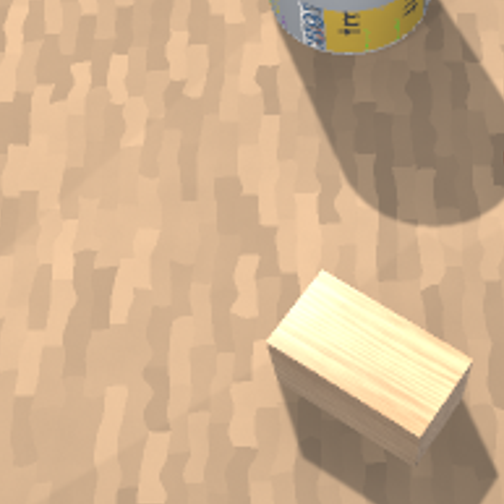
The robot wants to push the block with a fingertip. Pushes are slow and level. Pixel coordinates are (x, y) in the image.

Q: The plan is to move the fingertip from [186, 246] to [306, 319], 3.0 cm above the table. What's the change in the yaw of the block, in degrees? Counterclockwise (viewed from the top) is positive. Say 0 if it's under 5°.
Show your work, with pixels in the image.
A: In the image, it goes mostly right.
The center of mass is at [369, 370]. Projected to the push's height, it's at [369, 356].
The push's line passes through the center of mass.
Pushing right, through the center of mass, slides it with almost no turn.
Answer: 0
